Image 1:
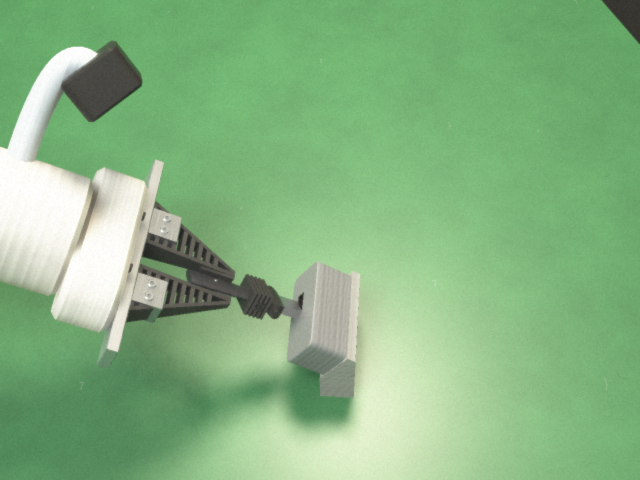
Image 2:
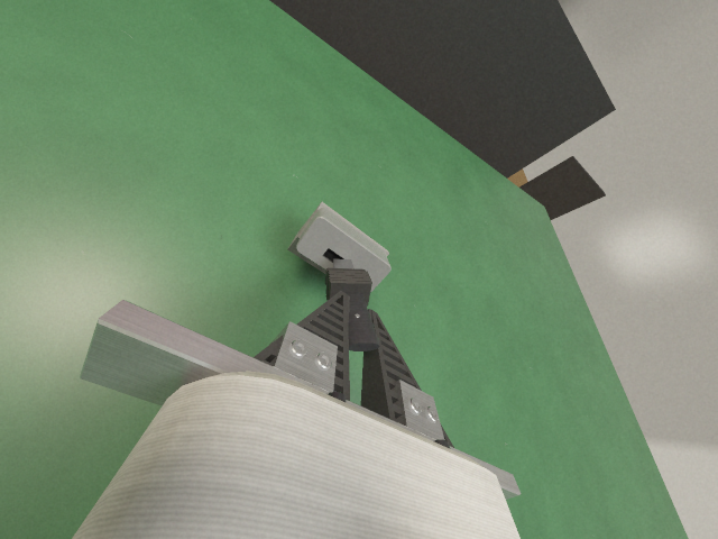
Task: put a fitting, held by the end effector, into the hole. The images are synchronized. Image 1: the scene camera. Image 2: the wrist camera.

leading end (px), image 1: [297, 310]
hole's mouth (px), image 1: [300, 303]
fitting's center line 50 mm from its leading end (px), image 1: [221, 286]
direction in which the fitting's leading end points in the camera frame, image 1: [0.83, 0.30, 0.48]
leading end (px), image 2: [341, 263]
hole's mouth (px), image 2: [333, 257]
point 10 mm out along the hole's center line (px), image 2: [332, 264]
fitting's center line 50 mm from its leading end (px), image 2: [354, 313]
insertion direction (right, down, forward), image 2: [-0.07, -0.45, 0.89]
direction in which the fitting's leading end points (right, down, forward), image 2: [-0.18, -0.48, 0.86]
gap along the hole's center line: 2 mm
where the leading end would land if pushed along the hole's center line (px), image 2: [341, 261]
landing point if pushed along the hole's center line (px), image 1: [299, 311]
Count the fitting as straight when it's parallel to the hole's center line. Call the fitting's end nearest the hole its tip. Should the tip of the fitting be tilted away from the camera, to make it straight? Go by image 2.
Yes
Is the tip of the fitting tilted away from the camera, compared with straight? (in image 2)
No
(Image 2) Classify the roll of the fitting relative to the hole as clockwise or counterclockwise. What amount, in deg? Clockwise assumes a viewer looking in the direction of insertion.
counterclockwise, 31°
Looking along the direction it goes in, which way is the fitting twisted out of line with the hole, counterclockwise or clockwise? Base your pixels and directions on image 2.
It's twisted 31° counterclockwise out of line.
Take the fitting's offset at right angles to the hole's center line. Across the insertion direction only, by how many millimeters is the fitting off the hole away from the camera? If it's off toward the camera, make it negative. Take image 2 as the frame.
+3 mm
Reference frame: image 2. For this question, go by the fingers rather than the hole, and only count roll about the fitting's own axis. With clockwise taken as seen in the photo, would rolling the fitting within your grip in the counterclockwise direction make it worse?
Yes
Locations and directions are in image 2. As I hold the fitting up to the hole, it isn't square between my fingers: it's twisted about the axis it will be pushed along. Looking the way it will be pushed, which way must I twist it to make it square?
Clockwise
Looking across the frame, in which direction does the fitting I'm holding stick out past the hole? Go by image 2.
To the right.
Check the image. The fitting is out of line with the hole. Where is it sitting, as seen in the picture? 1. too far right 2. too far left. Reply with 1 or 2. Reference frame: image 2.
1
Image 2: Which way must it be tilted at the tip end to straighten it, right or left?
right
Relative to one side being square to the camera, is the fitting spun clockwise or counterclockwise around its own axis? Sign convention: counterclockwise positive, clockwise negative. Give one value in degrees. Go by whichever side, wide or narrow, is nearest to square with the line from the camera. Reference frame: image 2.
-19
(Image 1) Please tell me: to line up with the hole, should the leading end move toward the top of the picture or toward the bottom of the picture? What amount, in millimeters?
up, 4 mm
